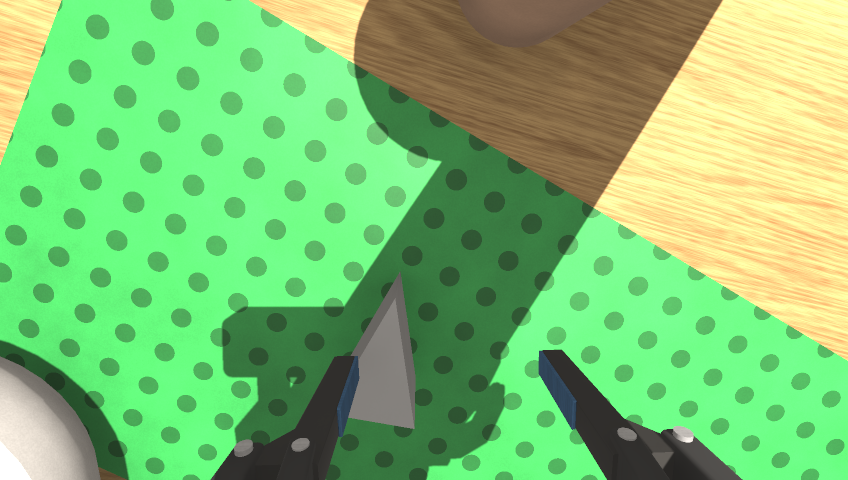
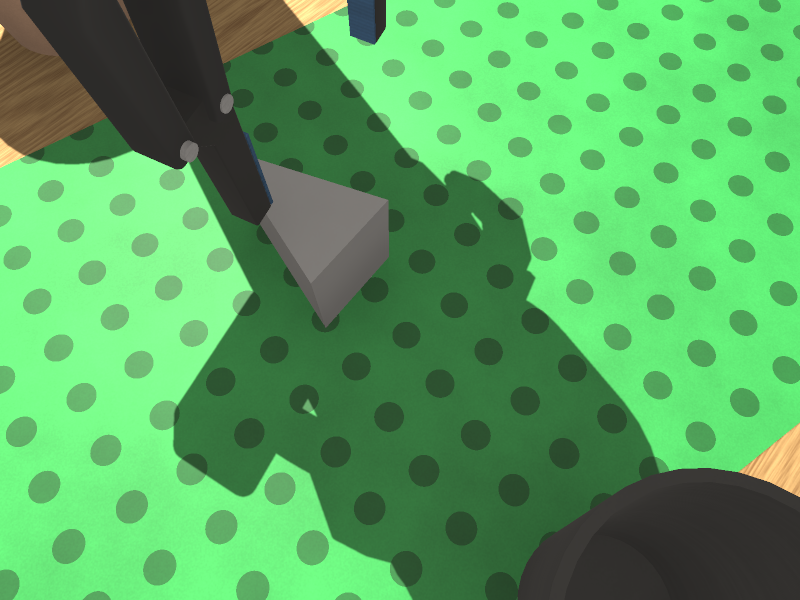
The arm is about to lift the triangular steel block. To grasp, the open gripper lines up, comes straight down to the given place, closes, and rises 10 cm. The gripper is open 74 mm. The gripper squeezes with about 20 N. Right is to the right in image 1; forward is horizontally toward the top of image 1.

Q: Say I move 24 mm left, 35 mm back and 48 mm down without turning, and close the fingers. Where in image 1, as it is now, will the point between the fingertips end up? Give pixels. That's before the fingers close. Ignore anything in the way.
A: (398, 379)

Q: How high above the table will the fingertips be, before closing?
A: 5 mm

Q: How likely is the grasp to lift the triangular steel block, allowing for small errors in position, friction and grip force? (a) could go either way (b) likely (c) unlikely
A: c

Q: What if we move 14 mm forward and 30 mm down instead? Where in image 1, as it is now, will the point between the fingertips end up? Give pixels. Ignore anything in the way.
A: (444, 306)

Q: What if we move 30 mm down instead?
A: (444, 333)

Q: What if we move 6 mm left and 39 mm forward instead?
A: (434, 272)

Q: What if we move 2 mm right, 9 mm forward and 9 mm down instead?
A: (451, 334)

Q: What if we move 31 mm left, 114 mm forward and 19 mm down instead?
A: (372, 81)

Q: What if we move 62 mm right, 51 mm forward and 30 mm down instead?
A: (578, 230)
